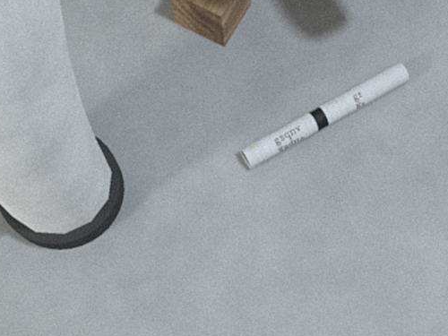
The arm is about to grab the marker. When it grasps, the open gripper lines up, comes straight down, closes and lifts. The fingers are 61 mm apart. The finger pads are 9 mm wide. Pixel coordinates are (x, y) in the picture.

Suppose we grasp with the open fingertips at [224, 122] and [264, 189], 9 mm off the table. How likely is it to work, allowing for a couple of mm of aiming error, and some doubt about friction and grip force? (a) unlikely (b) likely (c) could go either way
c
